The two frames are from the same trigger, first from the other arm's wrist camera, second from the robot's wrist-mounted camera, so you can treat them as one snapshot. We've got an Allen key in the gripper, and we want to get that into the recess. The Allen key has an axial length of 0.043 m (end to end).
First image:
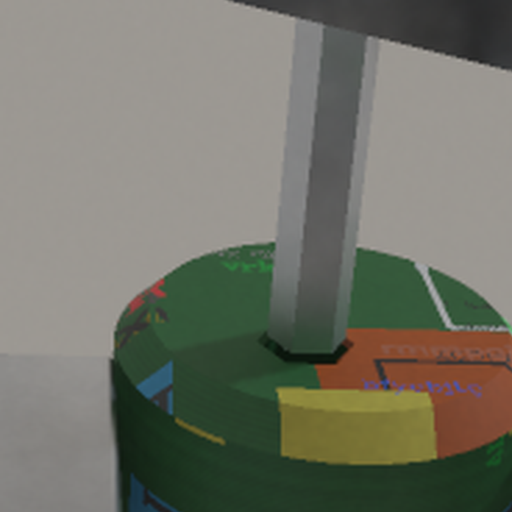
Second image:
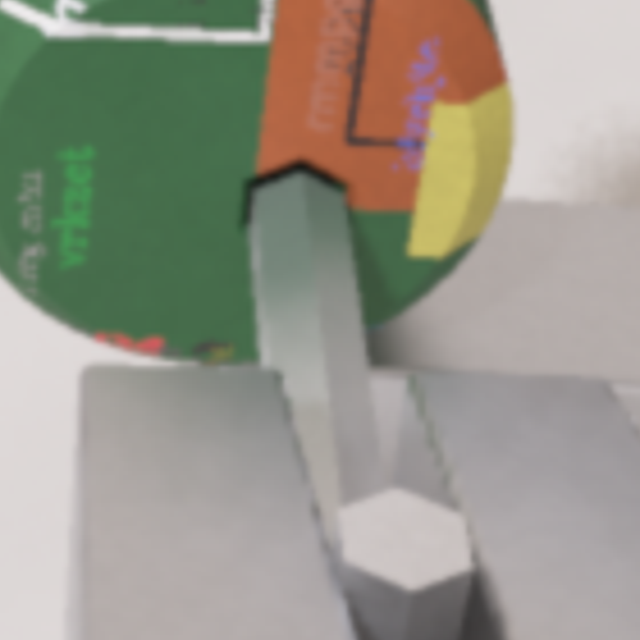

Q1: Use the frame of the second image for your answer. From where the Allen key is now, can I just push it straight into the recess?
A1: Yes. It's lined up and straight, so guide it straight in.
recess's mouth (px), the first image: (305, 342)
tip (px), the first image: (306, 340)
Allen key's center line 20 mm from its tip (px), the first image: (333, 75)
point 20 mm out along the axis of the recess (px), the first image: (333, 77)
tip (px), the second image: (295, 210)
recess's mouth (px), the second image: (296, 208)
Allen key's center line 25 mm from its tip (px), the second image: (332, 528)
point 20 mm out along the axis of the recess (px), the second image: (324, 453)
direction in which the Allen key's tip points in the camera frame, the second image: [0.06, -0.57, 0.82]
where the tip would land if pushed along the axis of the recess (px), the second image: (295, 208)
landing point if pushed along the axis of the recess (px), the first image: (305, 342)
